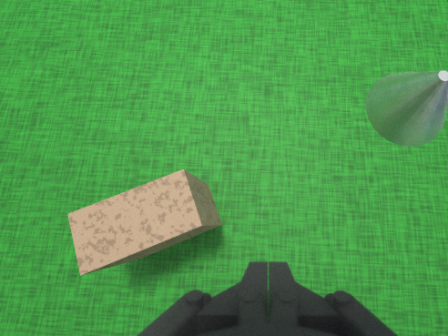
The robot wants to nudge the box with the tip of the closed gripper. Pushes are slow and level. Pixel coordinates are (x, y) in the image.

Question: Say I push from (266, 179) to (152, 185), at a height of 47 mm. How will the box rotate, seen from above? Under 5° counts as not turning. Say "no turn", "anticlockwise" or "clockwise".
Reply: anticlockwise
